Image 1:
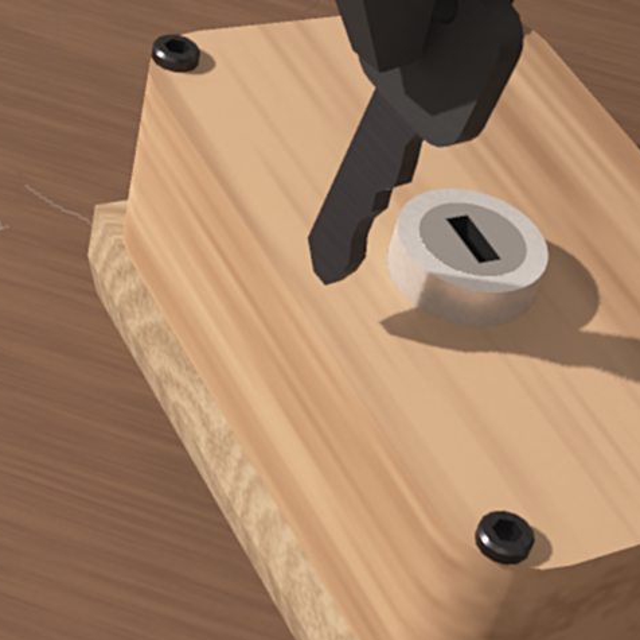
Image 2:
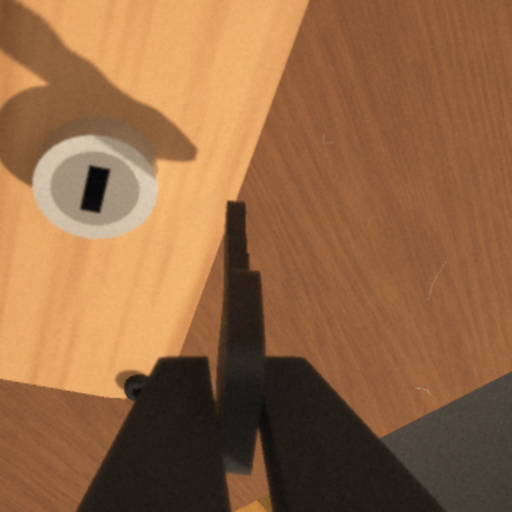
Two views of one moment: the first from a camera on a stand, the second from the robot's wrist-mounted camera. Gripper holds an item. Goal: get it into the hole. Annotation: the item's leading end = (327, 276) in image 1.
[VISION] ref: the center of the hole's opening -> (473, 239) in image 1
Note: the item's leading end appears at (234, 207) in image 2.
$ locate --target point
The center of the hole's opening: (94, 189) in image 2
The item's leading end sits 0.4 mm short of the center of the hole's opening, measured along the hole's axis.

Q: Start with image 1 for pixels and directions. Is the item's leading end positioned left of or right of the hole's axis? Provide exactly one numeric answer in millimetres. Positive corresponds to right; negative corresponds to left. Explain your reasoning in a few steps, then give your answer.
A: Tip at (327, 276), hole at (473, 239)
Gap along the axis ≈ 0.4 mm
Pushed straight in, it lands at (327, 278)
Its miss has a component of 128.5 px left
Scale that way ≈ 8.06 px/mm
Offset = 128.5 / 8.06 = 15.9 mm
Answer: -15.9
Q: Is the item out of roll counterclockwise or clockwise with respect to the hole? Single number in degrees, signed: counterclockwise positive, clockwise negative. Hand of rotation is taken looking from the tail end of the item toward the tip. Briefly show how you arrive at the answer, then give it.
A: Across its tip, its midline runs from (321, 269) to (333, 283)
Matched to the hole, that would run from (323, 268) to (332, 283)
So it's rolled about 11° counterclockwise
Answer: 11
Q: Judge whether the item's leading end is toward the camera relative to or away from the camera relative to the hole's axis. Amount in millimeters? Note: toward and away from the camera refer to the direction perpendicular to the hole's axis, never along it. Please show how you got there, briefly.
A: Image 1: tip at (327, 276), hole at (473, 239)
Image 2: tip at (234, 207), hole at (94, 189)
Let g be the gap along the axis, d the offset away from image 1's camera, and s the offset to the right in image 1
s ≈ -15.9 mm
In image 1 it looks -9.8 mm out along the axis: 0.79 g + 0.61 d + 0.03 s = -9.8
In image 2 it looks 22.4 mm across the axis (right is positive): -0.69 d - 0.72 s = 22.4
Solving: g = 0.5 mm, d = -15.9 mm
Answer: 15.9 mm toward
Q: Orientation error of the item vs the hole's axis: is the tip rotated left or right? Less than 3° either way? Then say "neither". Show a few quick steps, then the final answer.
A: Tip at (327, 276)
30 mm back along its center line: (417, 85)
If it were straight, that would be at (381, 73)
The difference has a component of 38.1 px right
At about 9.14 px/mm, that's 38.1 / 9.14 = 4.2 mm
Its tail end leans asin(4.2 / 30) = 8° that way, so its tip points left
Answer: left
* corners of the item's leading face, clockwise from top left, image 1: (313, 271), (330, 266), (342, 280), (325, 285)
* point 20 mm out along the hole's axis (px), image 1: (514, 113)
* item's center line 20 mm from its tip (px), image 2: (236, 282)
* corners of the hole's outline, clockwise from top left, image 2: (89, 164), (110, 168), (100, 213), (79, 209)
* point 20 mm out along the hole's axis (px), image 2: (83, 274)
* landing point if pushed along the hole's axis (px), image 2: (234, 206)
